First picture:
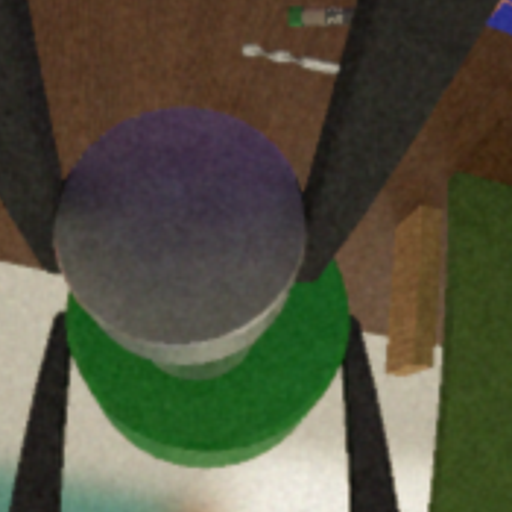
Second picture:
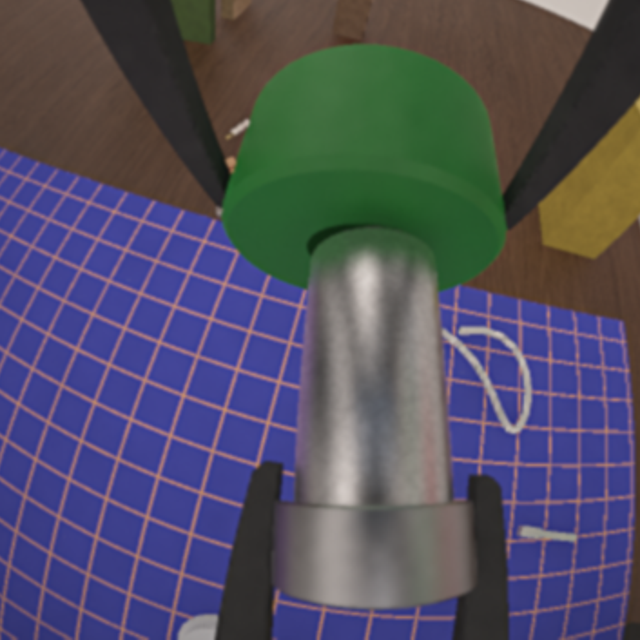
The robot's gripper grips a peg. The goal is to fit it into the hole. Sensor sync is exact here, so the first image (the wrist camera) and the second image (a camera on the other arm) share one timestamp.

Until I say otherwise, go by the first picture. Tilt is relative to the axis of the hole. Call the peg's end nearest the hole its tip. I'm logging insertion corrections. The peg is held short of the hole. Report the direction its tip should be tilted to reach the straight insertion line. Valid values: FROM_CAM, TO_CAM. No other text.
TO_CAM
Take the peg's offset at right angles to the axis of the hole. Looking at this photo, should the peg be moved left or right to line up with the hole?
It should be moved right.
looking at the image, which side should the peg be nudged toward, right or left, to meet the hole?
right
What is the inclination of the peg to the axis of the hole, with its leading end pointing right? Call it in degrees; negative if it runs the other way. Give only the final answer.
+2
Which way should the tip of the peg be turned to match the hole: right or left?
Left
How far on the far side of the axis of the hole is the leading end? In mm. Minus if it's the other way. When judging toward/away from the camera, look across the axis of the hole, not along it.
-5
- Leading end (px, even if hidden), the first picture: (196, 321)
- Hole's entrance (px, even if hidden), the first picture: (206, 305)
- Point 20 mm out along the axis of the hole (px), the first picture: (208, 270)
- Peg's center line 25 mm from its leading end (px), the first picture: (192, 294)
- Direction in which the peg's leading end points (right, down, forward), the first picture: [0.01, 0.28, 0.96]
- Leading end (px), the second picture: (373, 258)
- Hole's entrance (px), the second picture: (363, 252)
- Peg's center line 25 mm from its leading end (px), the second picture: (373, 368)
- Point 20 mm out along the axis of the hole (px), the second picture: (358, 336)
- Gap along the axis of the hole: 4 mm
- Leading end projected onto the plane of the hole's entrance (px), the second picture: (374, 243)
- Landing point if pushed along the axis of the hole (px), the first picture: (196, 326)
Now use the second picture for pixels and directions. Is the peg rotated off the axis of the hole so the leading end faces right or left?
Left
